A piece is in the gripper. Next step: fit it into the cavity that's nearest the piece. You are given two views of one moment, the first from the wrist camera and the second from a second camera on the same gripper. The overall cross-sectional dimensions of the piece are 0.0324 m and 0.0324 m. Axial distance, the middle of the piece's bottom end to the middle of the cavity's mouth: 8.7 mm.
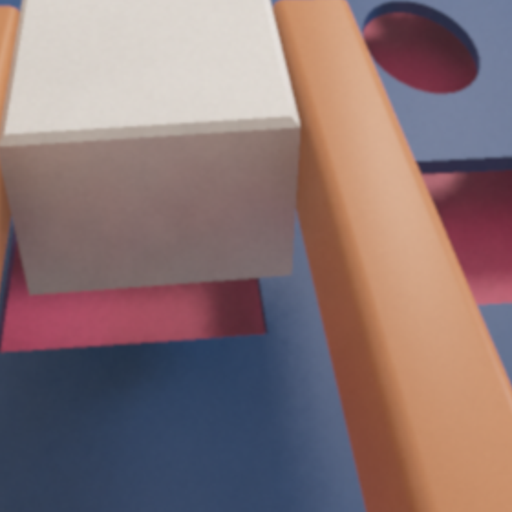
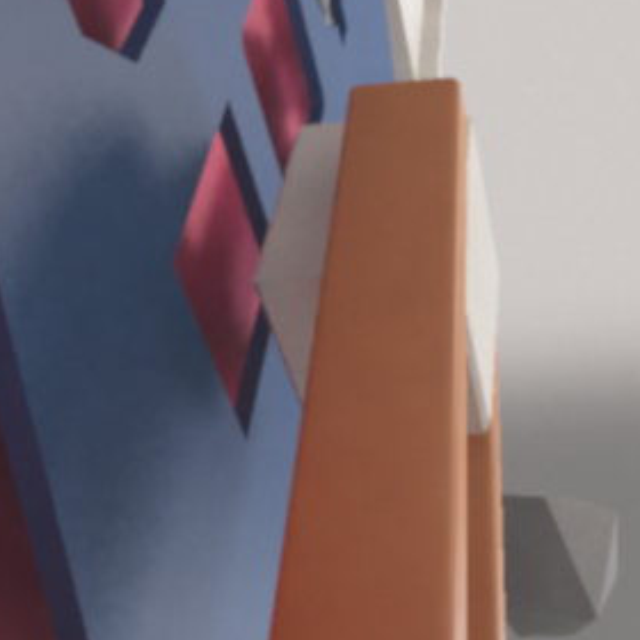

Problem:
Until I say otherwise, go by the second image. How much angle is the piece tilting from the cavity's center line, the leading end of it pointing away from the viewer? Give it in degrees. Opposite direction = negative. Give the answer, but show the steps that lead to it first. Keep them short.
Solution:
If it were straight, the piece would be seen about 76° from end-on
It's seen about 73° from end-on
Its back end leans 76 - 73 = 3° toward the viewer, so its leading end points away from the viewer
So: 3
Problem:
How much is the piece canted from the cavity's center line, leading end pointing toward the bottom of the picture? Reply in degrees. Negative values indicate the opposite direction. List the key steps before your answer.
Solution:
Leading end at (303, 282)
20 mm back along its center line: (439, 273)
If it were straight, that would be at (439, 271)
The difference has a component of 1.5 px toward the bottom of the picture
At about 6.97 px/mm, that's 1.5 / 6.97 = 0.2 mm
Its back end leans asin(0.2 / 20) = 1° that way, so its leading end points toward the top of the picture
So: -1
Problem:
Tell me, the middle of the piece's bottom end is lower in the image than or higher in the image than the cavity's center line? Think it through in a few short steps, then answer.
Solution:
Leading end at (303, 282), cavity at (237, 267)
Gap along the axis ≈ 8.7 mm
Pushed straight in, it lands at (244, 286)
Its miss has a component of 19.5 px toward the bottom of the picture
Scale that way ≈ 6.94 px/mm
Offset = 19.5 / 6.94 = 2.8 mm
So: lower
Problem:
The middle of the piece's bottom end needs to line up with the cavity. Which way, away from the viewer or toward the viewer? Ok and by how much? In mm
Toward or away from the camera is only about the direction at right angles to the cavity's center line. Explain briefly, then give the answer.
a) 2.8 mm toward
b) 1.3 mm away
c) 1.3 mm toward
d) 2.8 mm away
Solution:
The second image: leading end at (303, 282), cavity at (237, 267)
The first image: leading end at (158, 197), cavity at (132, 244)
Let g be the gap along the axis, d the offset away from the second image's camera, and s the offset downward in the second image
s ≈ 2.8 mm
In the second image it looks 9.1 mm out along the axis: 0.95 g + 0.3 d = 9.1
In the first image it looks 4.0 mm across the axis (right is positive): 0.72 d + 0.7 s = 4.0
Solving: g = 8.7 mm, d = 2.8 mm
So: a
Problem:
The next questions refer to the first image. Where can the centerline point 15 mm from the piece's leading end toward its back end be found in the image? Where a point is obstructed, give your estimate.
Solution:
(152, 114)
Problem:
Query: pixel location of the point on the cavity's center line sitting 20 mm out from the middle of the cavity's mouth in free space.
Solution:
(124, 135)
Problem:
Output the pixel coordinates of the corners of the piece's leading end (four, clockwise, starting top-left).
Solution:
(54, 132), (255, 120), (283, 274), (38, 293)
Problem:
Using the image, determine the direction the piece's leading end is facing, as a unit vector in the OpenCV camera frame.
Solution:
[0.01, 0.79, 0.61]
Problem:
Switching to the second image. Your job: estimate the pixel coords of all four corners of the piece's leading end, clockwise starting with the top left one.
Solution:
(296, 134), (342, 282), (310, 433), (252, 281)
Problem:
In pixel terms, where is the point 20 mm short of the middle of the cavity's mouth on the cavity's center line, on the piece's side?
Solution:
(375, 256)
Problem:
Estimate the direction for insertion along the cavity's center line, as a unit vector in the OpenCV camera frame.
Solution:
[-1.00, 0.08, 0.06]
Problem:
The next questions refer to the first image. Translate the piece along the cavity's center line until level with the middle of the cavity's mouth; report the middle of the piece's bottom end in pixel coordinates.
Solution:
(160, 241)
